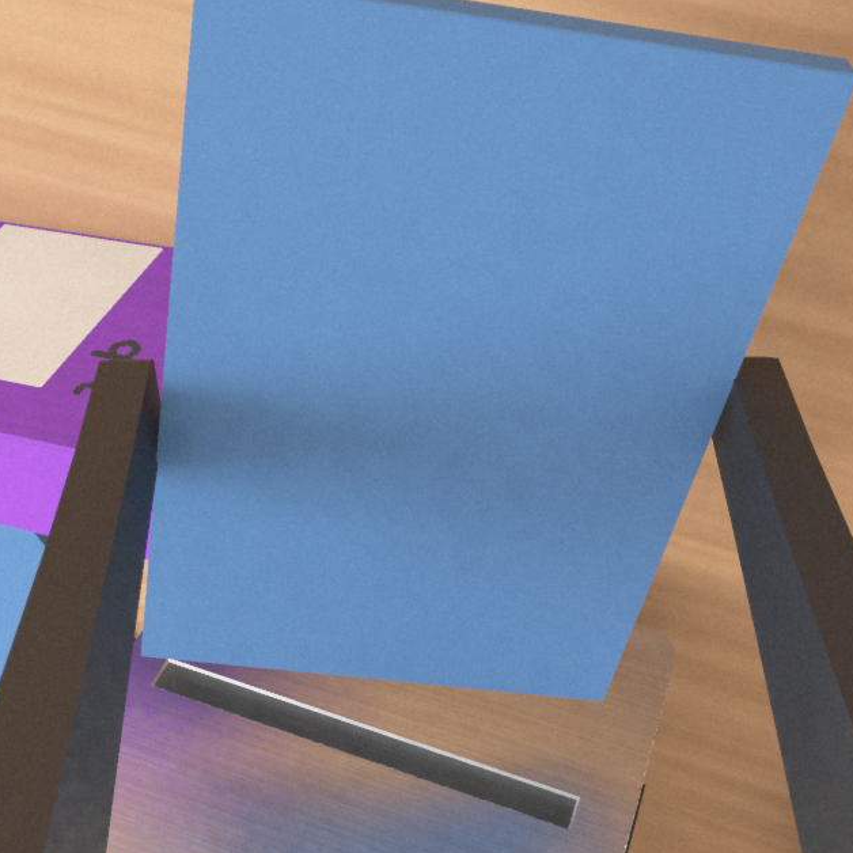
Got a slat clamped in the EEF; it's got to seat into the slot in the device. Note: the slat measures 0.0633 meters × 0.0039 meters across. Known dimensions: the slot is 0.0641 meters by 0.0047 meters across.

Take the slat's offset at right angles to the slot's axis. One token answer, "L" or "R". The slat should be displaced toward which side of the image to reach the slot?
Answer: L
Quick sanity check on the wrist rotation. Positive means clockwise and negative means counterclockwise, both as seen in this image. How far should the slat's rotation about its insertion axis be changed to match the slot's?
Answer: 21.3°
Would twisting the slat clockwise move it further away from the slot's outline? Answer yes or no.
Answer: No
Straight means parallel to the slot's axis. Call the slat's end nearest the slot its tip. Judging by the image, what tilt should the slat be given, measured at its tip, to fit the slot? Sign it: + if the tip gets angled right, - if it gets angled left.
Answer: 8.4°
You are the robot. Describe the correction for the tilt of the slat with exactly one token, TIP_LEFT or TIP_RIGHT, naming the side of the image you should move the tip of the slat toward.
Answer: TIP_RIGHT
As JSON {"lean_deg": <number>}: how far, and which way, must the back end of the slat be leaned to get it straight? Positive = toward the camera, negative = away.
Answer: {"lean_deg": 3.3}
